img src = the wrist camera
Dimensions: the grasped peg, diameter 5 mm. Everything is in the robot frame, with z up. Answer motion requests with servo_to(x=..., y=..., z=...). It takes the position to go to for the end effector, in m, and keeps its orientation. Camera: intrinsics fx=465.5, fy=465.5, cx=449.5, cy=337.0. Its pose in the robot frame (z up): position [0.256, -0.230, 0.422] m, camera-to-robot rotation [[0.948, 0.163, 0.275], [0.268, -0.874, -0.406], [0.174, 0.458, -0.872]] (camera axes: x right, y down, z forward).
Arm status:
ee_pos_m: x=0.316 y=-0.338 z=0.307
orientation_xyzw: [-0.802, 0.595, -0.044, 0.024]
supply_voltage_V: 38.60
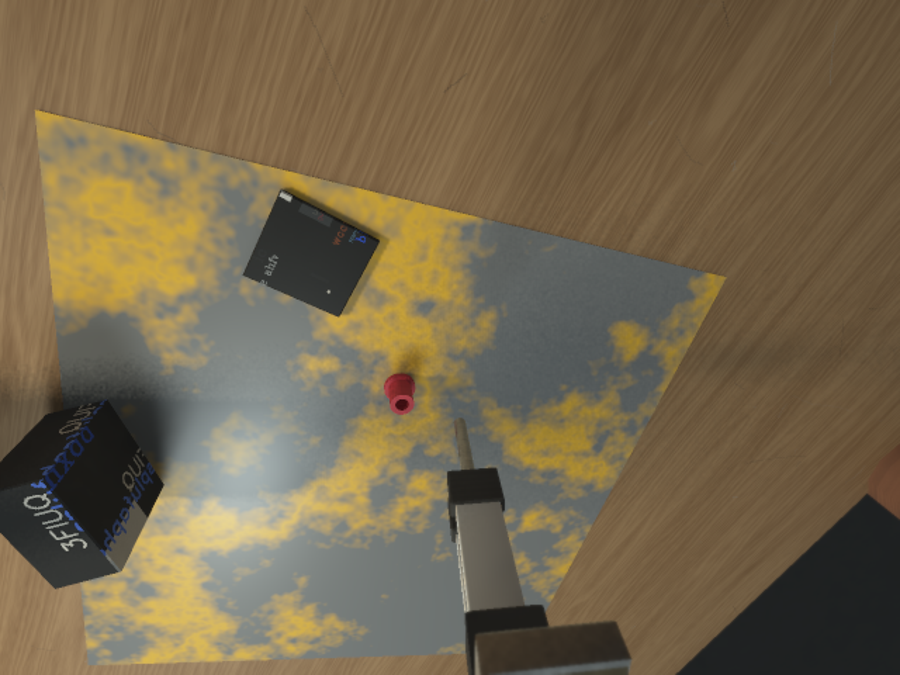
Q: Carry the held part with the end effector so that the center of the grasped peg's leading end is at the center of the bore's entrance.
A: servo_to(x=0.297, y=-0.351, z=0.280)
